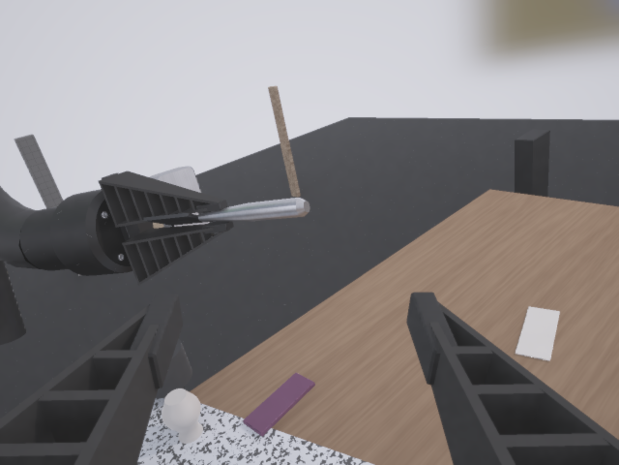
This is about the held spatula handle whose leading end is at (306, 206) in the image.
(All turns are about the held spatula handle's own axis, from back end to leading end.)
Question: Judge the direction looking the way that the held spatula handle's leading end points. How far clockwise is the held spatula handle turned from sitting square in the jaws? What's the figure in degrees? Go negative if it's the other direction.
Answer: -27
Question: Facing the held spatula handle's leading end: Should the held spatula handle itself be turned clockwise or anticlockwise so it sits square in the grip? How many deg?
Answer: 27° anticlockwise
